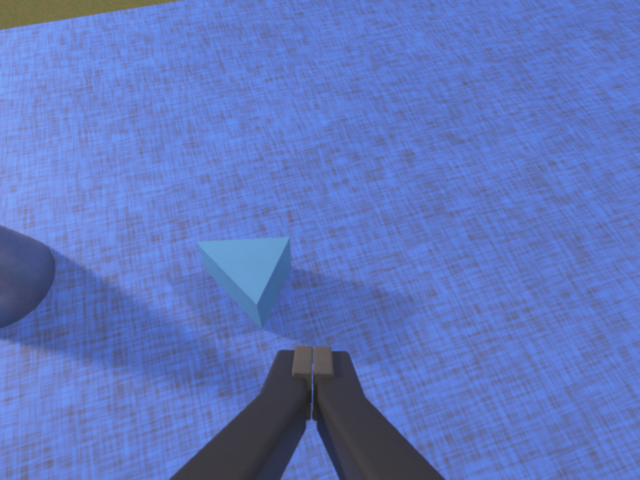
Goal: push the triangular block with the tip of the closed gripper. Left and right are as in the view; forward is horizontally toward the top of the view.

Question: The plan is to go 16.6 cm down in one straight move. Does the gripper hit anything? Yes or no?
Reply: No
